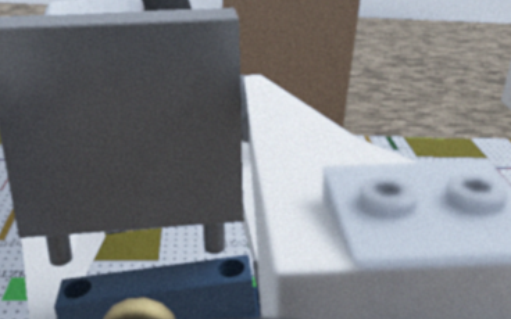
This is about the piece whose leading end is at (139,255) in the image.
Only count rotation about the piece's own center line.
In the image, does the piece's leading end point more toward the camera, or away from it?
away
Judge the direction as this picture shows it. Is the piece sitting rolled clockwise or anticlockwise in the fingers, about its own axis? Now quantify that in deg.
3.7 degrees anticlockwise
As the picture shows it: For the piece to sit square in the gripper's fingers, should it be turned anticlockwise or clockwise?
clockwise
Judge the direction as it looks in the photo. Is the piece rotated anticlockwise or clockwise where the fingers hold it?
anticlockwise
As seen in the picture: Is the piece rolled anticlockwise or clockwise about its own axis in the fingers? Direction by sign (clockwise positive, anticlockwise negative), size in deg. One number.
-3.7
